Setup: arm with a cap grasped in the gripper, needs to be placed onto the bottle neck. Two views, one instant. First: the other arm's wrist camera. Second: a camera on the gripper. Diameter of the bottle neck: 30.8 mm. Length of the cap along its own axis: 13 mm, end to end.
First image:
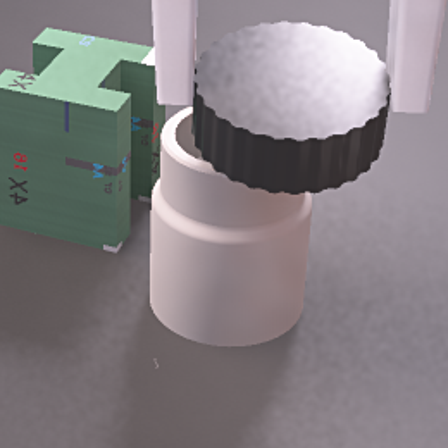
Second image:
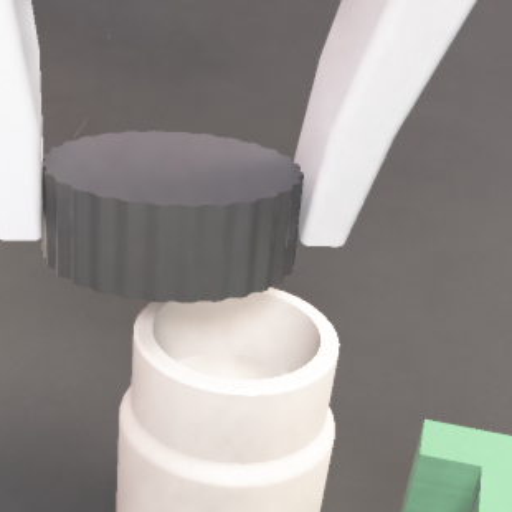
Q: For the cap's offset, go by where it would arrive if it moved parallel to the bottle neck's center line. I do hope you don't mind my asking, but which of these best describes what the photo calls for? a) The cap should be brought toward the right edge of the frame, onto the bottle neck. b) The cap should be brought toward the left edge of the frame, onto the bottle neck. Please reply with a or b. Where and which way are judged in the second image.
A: a
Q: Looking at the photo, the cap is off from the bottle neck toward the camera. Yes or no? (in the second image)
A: No
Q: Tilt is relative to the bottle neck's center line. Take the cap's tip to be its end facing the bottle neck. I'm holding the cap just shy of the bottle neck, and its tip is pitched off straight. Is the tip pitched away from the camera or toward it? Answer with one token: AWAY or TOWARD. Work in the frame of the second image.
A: TOWARD
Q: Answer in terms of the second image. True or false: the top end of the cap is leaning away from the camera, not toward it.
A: True
